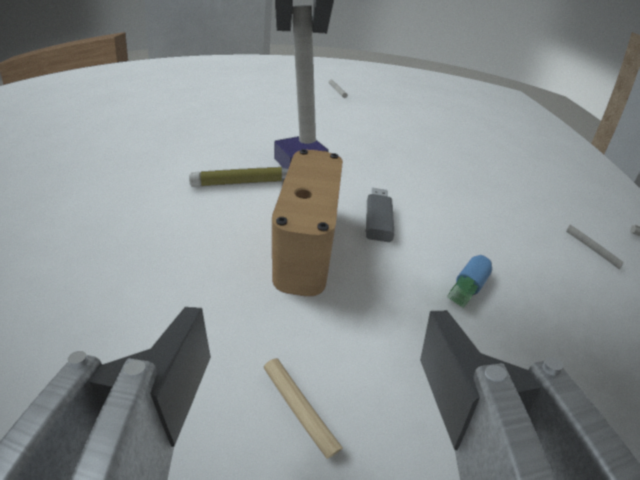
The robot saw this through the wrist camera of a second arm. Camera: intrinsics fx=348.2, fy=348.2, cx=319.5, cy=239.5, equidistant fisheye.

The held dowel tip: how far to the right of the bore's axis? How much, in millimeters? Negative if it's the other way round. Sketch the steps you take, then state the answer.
Tip at [307, 139], bore at [303, 193]
Gap along the axis ≈ 29.1 mm
Pushed straight in, it lands at [303, 191]
Its miss has a component of 0.2 px left
Scale that way ≈ 1.99 px/mm
Offset = 0.2 / 1.99 = 0.1 mm
So: -0.1
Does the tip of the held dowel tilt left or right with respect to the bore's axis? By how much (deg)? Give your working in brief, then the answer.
Tip at [307, 139]
50 mm back along its center line: [302, 31]
If it were straight, that would be at [317, 31]
The difference has a component of 14.2 px left
At about 2.51 px/mm, that's 14.2 / 2.51 = 5.7 mm
Its tail end leans asin(5.7 / 50) = 7° that way, so its tip points right
So: right, 7°
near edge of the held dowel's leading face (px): [307, 143]
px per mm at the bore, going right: 2.0
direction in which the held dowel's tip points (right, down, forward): [0.02, 0.74, 0.67]
